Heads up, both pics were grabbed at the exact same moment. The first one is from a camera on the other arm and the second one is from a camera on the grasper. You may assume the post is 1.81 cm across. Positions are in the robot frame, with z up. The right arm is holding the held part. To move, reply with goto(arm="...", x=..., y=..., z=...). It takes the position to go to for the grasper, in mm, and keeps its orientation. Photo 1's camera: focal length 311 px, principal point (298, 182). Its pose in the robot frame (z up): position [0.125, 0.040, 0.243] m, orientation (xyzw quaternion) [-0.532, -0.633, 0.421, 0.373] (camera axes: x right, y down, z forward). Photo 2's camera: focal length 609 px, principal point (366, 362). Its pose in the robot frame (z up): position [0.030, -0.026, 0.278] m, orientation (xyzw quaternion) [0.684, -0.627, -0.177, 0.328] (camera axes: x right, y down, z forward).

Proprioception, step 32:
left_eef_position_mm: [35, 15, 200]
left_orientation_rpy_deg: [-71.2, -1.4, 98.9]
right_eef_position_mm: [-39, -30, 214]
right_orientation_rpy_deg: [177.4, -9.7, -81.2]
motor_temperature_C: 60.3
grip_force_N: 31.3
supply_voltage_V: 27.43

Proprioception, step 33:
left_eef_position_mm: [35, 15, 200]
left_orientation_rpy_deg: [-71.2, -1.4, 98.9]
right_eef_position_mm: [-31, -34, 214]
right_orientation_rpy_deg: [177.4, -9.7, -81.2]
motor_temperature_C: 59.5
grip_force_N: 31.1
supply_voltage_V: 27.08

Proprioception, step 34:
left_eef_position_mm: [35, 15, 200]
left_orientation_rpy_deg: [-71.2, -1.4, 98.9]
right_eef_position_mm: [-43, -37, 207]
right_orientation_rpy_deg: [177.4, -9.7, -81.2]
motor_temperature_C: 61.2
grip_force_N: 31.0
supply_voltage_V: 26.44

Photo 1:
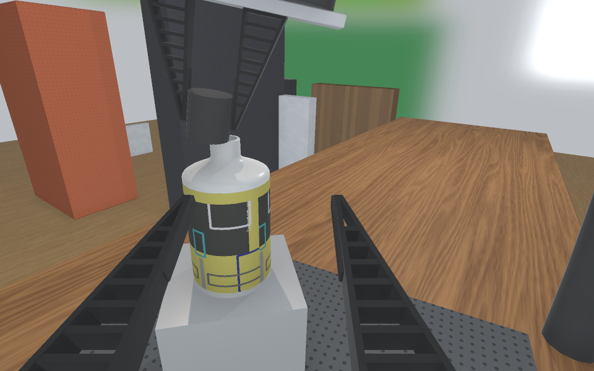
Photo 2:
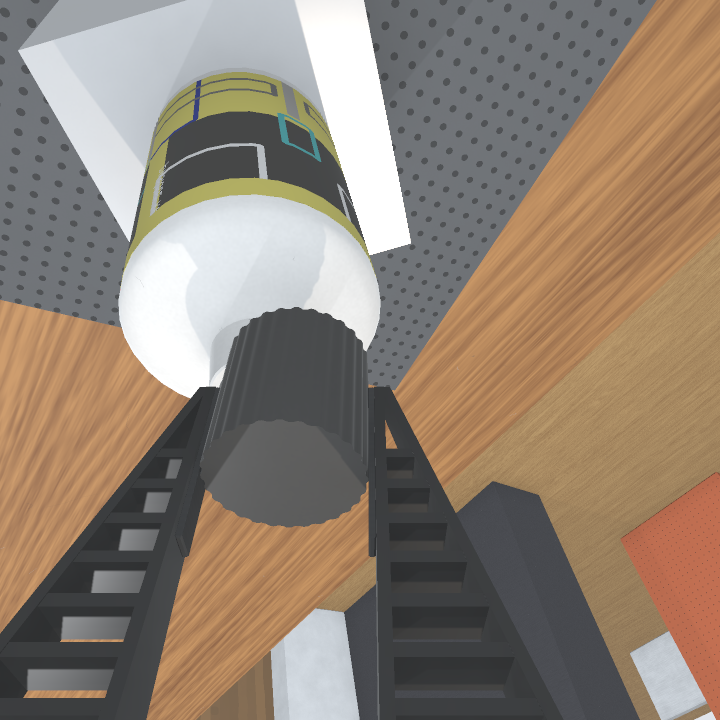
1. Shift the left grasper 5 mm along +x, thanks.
goto(arm="left", x=40, y=15, z=200)
